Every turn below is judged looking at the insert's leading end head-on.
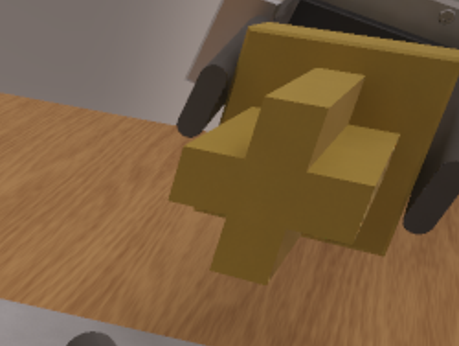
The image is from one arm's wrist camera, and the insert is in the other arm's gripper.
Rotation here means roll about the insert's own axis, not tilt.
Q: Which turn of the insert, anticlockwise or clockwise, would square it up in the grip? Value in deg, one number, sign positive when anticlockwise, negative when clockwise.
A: -12
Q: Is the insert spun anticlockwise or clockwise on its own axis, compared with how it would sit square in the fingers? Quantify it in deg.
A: 12 degrees anticlockwise
